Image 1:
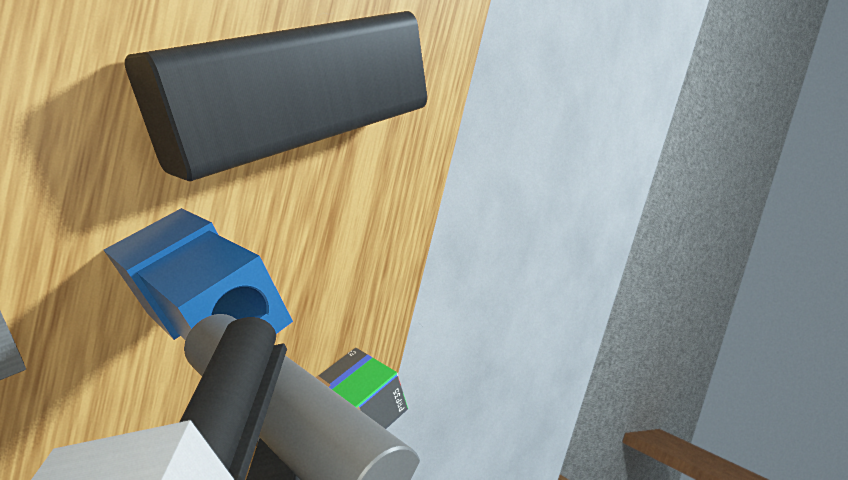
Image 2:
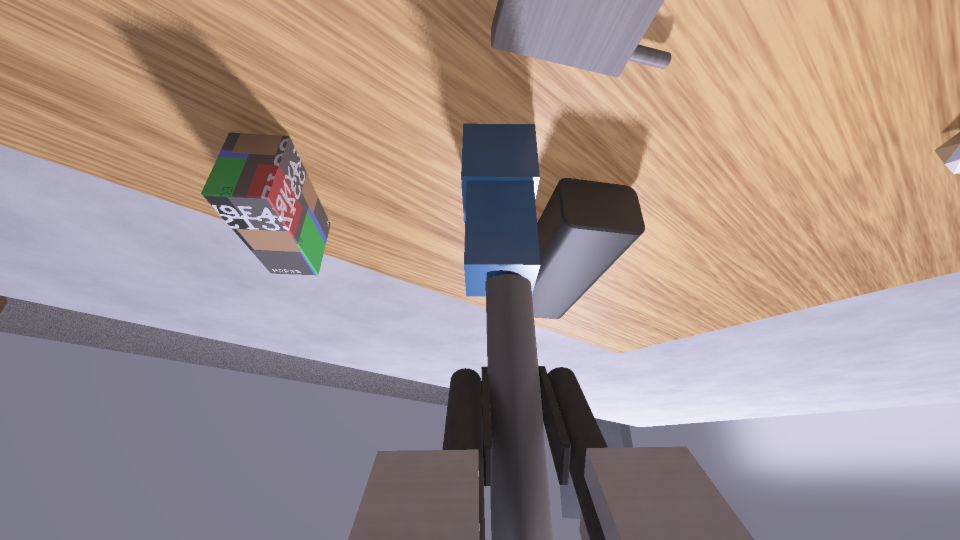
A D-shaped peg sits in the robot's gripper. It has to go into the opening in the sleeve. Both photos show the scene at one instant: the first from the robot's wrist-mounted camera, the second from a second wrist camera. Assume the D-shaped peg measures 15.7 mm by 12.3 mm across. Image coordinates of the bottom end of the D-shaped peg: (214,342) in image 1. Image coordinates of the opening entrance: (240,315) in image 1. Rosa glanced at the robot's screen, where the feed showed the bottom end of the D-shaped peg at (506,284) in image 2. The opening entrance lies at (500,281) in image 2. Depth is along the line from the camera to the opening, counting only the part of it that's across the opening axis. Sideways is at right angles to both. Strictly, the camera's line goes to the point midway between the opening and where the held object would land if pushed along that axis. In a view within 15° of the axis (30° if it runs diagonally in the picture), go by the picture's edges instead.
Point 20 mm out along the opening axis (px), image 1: (274,339)
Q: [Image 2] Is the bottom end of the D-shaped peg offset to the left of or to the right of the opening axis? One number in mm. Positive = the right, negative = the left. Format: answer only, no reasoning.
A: +2.2
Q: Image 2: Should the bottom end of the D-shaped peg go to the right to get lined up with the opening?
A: No
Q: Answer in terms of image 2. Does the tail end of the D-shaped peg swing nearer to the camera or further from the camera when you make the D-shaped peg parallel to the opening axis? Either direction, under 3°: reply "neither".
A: neither
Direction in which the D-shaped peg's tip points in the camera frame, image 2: [-0.01, -0.87, 0.49]
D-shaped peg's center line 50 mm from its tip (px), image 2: (515,455)
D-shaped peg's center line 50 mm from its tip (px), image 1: (313,429)
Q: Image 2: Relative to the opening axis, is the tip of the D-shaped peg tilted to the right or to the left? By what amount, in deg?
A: Left, 1°
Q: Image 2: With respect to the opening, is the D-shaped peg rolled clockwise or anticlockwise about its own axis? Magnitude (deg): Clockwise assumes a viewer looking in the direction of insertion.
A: Anticlockwise, 29°
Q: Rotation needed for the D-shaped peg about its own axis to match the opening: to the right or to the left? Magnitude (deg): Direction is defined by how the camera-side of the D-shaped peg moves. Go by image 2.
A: Right, 29°
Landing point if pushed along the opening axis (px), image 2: (506,267)
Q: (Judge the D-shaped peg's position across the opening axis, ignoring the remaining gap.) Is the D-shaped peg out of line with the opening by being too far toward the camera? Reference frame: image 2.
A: Yes
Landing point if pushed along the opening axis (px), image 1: (205,333)
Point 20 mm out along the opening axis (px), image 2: (501,335)
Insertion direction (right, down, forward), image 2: [0.01, -0.88, 0.48]
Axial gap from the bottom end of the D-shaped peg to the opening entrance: 6.4 mm
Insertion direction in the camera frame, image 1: [-0.68, -0.21, 0.70]
